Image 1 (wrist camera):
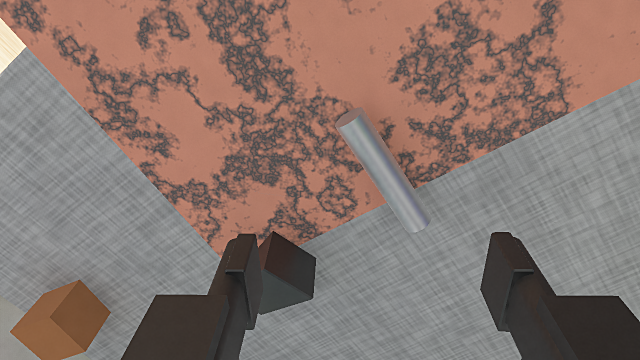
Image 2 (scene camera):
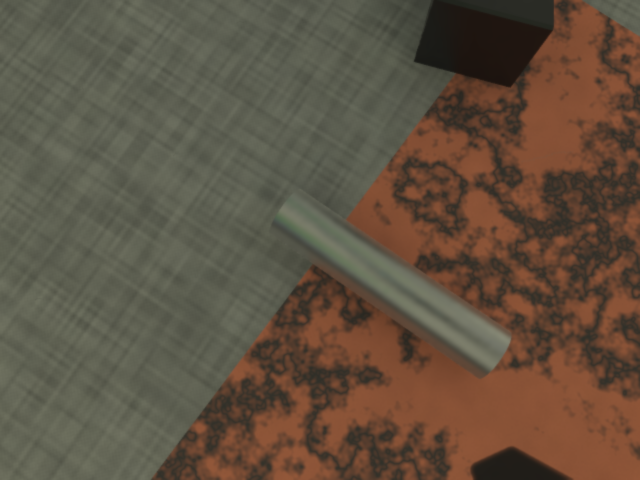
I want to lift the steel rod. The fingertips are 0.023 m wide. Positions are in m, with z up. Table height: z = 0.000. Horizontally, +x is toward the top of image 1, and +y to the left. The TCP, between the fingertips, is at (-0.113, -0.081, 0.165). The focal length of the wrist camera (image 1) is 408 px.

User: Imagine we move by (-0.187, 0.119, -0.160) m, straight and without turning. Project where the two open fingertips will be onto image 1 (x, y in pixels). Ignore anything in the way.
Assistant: (175, 303) and (258, 304)

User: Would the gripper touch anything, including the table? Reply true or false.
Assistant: true

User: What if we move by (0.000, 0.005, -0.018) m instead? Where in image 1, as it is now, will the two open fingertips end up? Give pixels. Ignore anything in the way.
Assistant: (255, 231) and (456, 230)

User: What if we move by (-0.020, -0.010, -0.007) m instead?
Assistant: (292, 292) and (495, 292)

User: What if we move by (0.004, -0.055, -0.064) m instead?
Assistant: (395, 173) and (562, 171)
